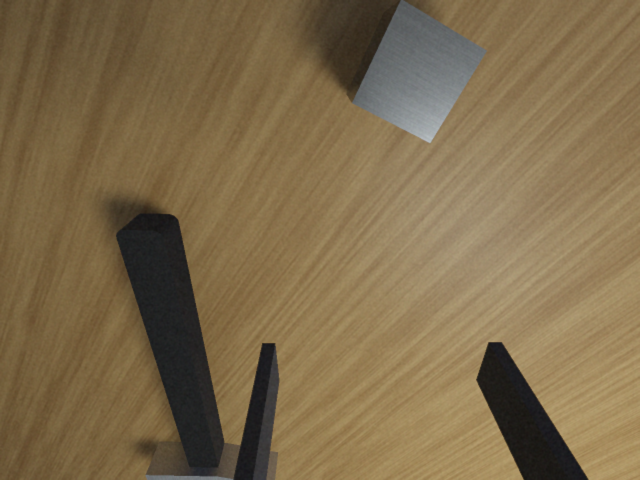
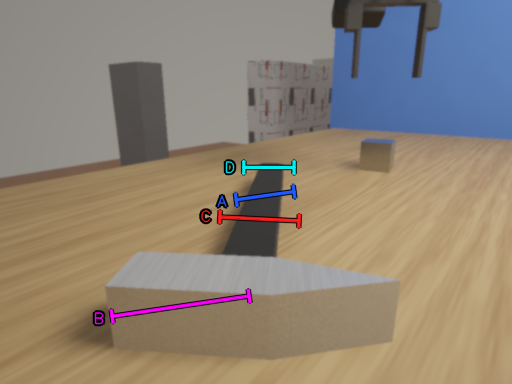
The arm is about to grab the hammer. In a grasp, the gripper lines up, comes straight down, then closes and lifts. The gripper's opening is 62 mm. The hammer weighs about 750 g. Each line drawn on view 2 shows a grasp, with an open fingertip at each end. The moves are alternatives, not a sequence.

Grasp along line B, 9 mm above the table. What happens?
A finger hits the hammer on the way in.

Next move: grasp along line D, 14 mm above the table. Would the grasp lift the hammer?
No.
